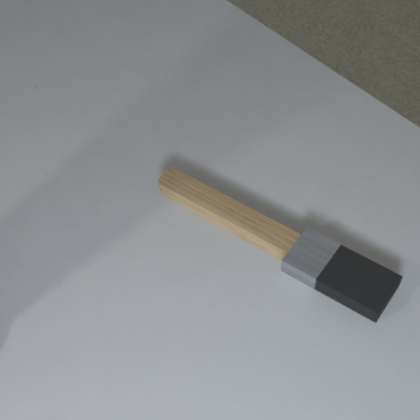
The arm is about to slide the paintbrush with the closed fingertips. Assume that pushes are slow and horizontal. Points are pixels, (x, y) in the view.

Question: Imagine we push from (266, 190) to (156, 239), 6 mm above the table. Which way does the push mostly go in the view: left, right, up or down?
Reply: left

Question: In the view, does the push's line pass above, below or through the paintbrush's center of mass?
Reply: Above it

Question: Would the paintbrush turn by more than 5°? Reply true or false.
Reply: true
